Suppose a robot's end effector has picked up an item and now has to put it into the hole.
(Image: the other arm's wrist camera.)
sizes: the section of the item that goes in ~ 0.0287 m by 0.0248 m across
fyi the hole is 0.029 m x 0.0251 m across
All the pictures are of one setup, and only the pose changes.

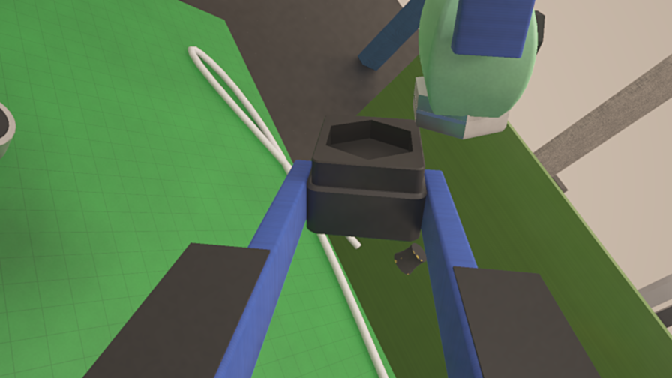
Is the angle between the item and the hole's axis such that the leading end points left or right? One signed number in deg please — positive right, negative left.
1
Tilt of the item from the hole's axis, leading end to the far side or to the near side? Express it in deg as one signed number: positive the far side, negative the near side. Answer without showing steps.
1
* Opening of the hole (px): (370, 138)
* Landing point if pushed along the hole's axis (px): (452, 141)

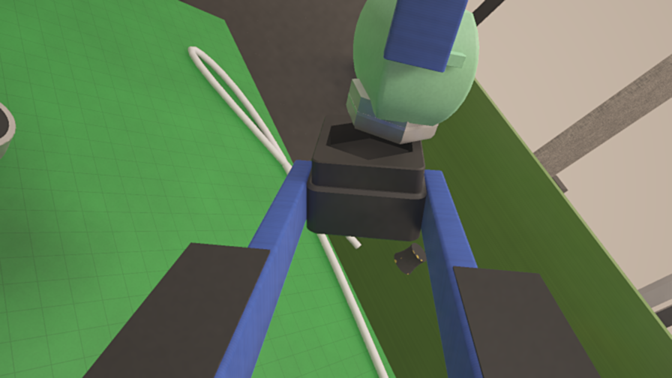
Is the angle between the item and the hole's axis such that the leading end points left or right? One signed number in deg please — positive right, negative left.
-10
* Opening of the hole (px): (370, 138)
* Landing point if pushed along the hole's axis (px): (387, 133)

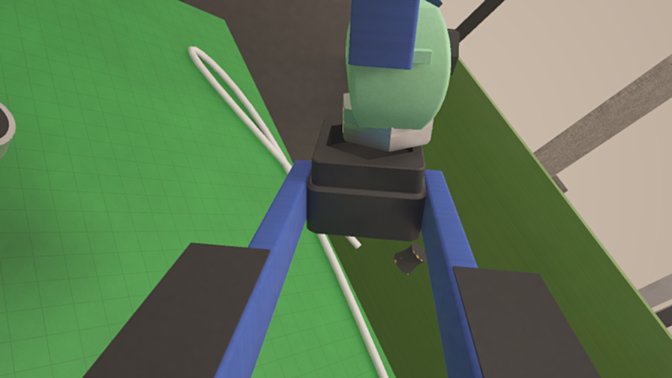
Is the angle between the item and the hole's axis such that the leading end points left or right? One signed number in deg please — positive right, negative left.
0
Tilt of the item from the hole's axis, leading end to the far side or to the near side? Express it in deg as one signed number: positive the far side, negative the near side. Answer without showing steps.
-3
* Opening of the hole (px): (370, 138)
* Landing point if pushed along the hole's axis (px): (383, 139)

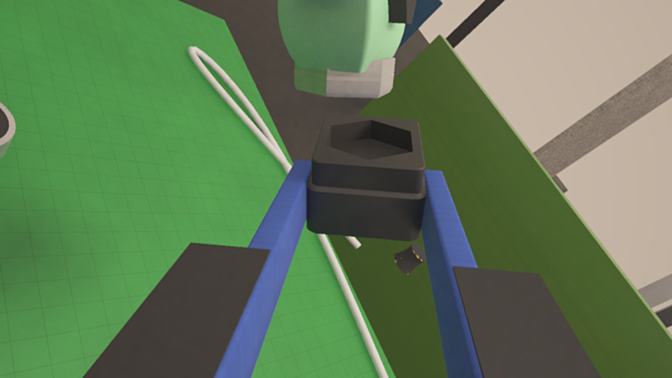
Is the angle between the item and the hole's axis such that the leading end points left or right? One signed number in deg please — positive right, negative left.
-1
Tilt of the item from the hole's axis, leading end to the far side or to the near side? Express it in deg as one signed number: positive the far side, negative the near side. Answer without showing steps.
-11
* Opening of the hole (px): (370, 138)
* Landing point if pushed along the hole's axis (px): (342, 135)

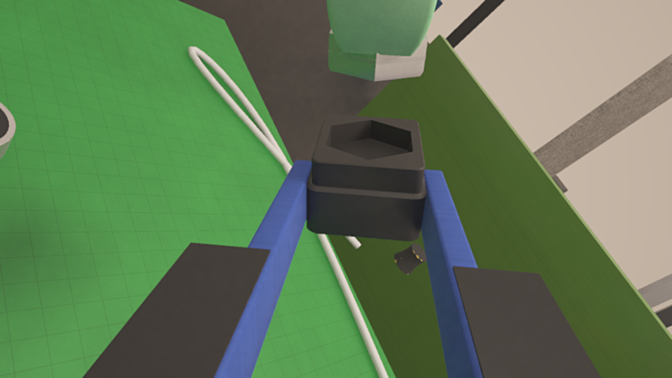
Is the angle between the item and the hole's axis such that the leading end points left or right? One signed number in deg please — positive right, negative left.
0
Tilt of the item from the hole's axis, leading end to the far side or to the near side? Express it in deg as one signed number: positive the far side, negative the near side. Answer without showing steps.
0
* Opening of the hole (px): (370, 138)
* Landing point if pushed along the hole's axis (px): (370, 138)

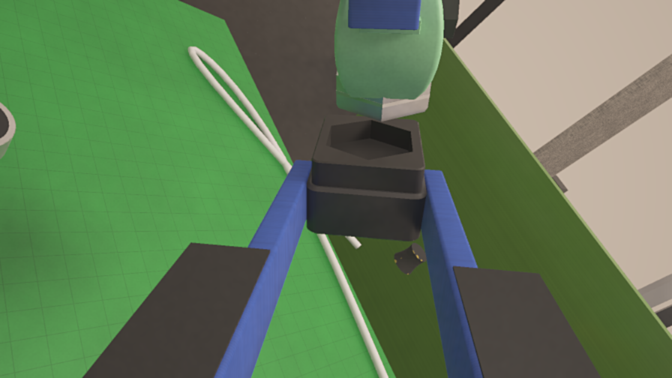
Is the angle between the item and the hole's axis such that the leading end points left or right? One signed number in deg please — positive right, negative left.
1
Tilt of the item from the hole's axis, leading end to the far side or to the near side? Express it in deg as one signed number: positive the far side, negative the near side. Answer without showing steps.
6
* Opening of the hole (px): (370, 138)
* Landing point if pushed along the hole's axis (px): (377, 138)

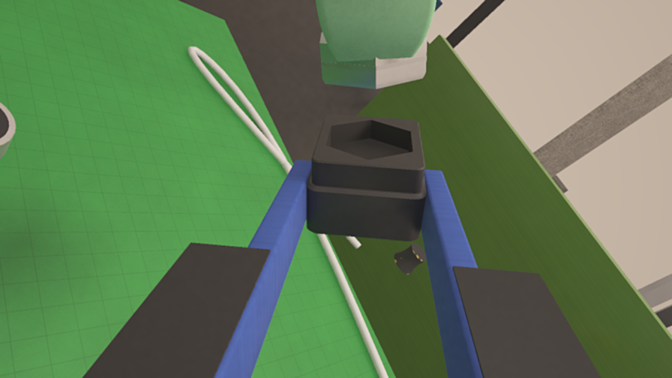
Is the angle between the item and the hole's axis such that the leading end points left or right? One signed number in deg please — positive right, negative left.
5
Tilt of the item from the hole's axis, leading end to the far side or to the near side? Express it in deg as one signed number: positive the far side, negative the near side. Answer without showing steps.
-2
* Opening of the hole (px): (370, 138)
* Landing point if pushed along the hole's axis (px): (365, 153)

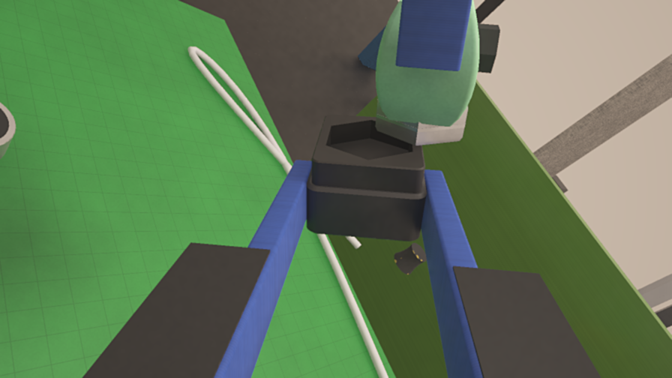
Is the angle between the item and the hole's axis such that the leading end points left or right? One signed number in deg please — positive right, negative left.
0
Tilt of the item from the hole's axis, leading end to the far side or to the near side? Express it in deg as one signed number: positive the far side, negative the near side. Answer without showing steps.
0
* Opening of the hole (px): (370, 138)
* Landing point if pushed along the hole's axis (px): (417, 137)
